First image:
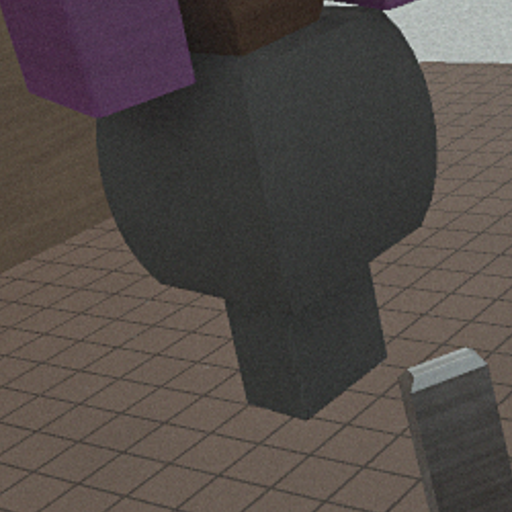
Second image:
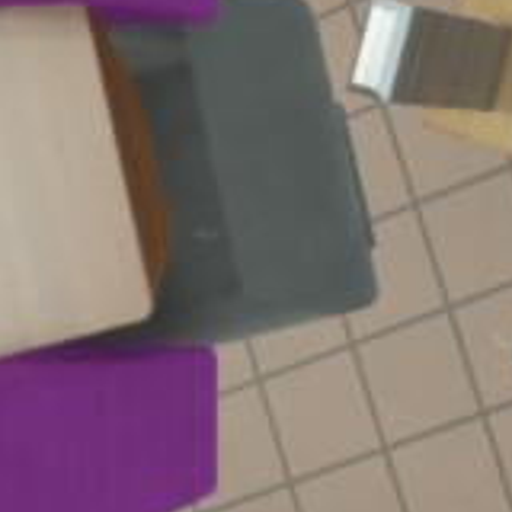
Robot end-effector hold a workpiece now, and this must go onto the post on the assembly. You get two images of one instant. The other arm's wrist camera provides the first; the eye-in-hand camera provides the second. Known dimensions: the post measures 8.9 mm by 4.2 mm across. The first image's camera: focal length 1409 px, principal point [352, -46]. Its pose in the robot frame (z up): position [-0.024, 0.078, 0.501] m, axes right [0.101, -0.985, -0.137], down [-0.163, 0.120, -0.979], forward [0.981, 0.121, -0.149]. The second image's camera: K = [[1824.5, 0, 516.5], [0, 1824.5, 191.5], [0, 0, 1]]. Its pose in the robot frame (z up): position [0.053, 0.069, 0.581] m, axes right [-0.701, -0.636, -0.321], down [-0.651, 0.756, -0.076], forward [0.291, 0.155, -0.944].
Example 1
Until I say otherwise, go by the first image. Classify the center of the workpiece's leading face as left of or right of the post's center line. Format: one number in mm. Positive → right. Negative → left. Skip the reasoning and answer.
-12.8

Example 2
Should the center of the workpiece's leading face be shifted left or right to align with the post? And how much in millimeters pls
12.8 mm right
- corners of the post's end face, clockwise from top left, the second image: [373, 7], [395, 13], [374, 88], [353, 81]
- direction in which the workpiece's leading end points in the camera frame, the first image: [0.18, 0.96, 0.21]
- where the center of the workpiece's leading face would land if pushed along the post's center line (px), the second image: [328, 186]

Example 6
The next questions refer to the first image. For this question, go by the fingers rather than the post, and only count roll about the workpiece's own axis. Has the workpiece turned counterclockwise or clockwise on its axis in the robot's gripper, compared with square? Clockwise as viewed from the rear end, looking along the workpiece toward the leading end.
counterclockwise

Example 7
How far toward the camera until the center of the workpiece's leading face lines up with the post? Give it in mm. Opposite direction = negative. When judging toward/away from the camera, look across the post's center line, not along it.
-2.1

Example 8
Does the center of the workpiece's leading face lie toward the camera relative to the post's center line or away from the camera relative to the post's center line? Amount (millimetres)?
2.1 mm toward
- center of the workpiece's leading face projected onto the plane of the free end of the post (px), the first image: [323, 401]
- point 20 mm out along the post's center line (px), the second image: [265, 31]
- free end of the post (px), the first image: [440, 361]
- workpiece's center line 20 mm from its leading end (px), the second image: [211, 185]
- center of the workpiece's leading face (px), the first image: [318, 380]
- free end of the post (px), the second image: [374, 47]

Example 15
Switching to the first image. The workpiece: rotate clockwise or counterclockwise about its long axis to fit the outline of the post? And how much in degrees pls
31° clockwise

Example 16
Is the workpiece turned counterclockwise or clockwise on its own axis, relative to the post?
counterclockwise

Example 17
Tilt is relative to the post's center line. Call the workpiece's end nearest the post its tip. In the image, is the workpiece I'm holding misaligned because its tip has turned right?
No

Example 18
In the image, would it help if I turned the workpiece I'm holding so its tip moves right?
Yes
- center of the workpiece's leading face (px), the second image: [316, 186]

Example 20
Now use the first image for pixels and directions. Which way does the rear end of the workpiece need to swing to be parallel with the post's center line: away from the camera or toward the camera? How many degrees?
2° away
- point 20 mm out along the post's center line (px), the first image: [399, 185]
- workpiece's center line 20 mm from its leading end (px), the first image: [281, 202]

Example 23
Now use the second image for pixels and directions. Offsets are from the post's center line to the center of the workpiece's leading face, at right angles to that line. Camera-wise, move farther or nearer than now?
Nearer

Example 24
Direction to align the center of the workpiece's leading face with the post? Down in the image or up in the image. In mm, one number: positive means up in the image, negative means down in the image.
+12.5
